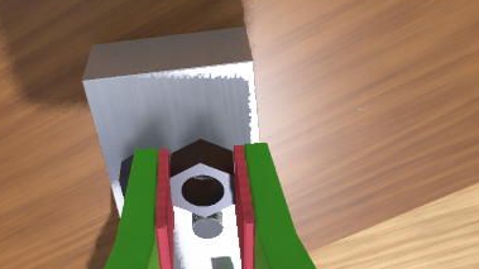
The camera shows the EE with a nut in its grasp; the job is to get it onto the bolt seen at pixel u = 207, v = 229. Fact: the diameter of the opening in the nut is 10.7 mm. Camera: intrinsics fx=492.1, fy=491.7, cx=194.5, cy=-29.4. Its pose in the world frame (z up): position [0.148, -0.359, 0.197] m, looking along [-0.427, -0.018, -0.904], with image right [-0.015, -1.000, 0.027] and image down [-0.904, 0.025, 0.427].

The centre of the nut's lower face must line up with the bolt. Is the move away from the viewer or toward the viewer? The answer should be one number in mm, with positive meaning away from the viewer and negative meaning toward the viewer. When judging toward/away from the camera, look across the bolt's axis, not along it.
35.0
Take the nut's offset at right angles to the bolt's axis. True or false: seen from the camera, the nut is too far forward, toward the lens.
True
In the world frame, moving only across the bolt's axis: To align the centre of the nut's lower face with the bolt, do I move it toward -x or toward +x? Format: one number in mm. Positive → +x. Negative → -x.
-34.9
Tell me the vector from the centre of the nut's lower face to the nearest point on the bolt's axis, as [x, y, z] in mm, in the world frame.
[-34.9, -1.5, 0.0]
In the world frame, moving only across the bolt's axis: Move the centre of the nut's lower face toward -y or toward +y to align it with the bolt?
-y
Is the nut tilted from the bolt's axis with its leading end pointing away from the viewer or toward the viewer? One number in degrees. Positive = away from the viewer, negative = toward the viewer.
1
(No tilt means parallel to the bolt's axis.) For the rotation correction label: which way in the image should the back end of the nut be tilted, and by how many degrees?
Right, 3°
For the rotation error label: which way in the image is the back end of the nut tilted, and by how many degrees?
Left, 3°
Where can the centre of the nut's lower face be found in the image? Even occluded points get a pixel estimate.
(203, 164)
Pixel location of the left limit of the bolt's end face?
(192, 230)
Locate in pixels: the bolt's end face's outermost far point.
(208, 239)
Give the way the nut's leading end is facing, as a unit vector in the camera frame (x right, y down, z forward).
[0.03, -0.41, 0.91]
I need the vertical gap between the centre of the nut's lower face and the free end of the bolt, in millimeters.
7.4 mm
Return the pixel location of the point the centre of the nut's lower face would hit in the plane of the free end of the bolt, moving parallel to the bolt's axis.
(202, 143)
